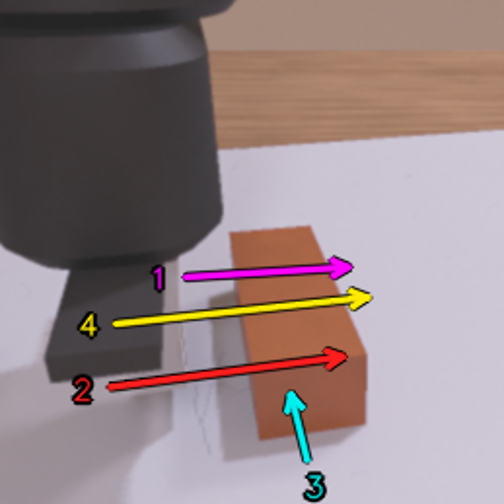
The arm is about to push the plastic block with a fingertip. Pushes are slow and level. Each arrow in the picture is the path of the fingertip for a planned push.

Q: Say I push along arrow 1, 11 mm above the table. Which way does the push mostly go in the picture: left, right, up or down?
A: right

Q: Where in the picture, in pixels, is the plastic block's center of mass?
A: (288, 315)

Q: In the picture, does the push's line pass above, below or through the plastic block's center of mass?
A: Above it

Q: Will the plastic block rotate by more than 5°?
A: Yes.
